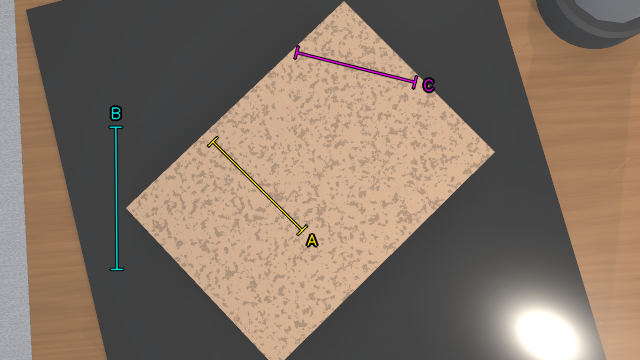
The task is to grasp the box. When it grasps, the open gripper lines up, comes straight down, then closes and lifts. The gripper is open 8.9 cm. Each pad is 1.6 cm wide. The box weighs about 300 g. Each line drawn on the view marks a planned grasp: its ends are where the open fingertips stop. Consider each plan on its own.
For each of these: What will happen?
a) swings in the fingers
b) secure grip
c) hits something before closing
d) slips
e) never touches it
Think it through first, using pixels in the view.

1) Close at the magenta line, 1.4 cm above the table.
Open fingertips: (296, 52) and (414, 82)
Way in: clear.
The fingers overlap it by 3.1 cm from their tips.
They meet a corner or a slope.
That's too steep for friction to hold.
Answer: d

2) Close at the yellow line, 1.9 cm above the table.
Open fingertips: (212, 141) and (302, 230)
Way in: a finger hits the box at (309, 225).
Answer: c
